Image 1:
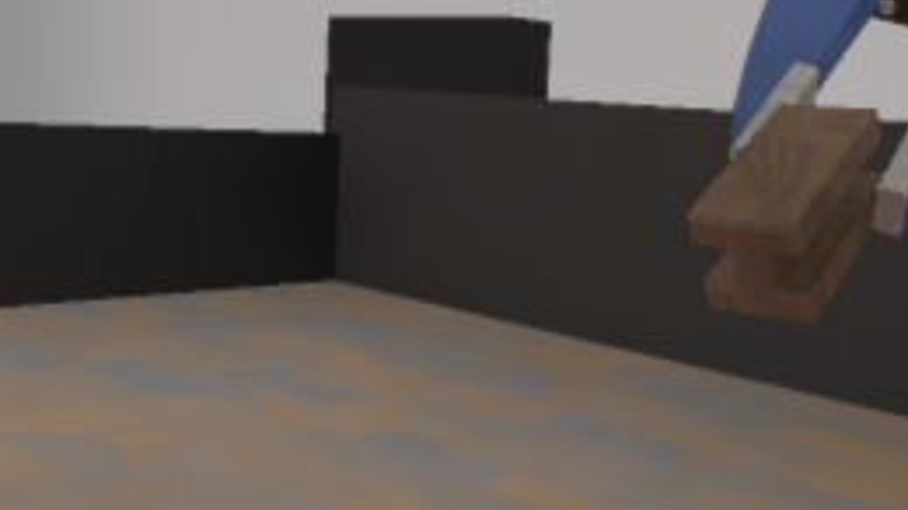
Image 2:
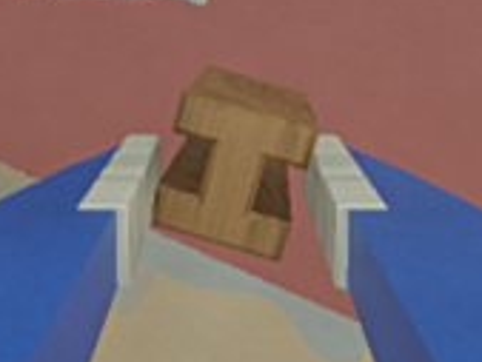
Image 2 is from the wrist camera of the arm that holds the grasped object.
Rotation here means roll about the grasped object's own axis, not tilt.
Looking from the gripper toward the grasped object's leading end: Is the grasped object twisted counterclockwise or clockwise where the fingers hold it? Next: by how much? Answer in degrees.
Clockwise, 15.6°
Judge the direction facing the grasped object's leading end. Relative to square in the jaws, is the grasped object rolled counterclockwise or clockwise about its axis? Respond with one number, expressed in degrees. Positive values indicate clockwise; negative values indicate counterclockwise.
-15.6
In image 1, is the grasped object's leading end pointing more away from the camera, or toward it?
Toward
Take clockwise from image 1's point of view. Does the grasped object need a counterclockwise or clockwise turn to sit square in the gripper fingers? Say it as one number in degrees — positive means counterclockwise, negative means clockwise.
-15.6
